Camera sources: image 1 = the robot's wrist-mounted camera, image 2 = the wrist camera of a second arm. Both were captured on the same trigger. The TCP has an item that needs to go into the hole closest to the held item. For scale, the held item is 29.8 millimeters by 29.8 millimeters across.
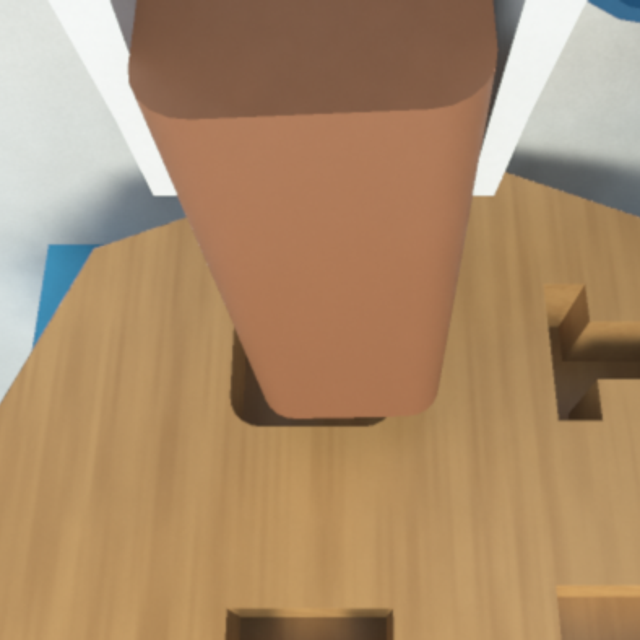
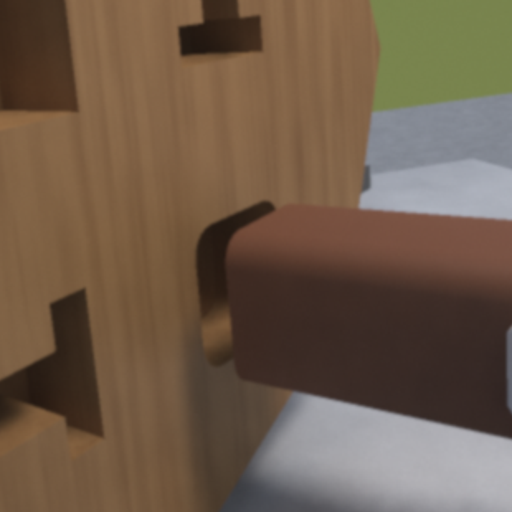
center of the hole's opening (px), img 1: (313, 350)
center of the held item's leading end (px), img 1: (350, 336)
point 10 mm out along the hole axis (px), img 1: (311, 326)
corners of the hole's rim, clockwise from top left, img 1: (236, 278), (391, 278), (396, 427), (228, 427)
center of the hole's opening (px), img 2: (243, 281)
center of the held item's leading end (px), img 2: (269, 288)
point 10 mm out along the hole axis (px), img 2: (283, 288)
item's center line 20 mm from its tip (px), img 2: (365, 302)
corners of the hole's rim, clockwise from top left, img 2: (192, 232), (276, 194), (285, 322), (206, 376)
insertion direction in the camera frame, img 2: [-0.78, -0.07, 0.63]
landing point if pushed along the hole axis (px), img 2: (223, 280)
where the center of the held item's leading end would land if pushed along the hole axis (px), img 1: (349, 361)
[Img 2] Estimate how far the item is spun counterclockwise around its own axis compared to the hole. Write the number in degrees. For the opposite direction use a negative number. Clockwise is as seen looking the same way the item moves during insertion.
0.0
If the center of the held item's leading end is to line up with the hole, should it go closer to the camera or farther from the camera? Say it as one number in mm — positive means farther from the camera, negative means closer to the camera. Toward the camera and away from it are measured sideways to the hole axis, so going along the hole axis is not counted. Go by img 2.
7
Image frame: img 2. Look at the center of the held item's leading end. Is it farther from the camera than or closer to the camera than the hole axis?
closer
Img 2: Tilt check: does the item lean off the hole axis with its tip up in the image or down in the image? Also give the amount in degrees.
1.5 degrees down
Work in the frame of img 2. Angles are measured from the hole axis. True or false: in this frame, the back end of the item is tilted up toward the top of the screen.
True
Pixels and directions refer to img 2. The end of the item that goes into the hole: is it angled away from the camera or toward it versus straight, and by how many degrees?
Toward the camera, 3.1°
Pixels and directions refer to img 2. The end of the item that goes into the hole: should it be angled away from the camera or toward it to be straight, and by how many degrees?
Away from the camera, 3.1°
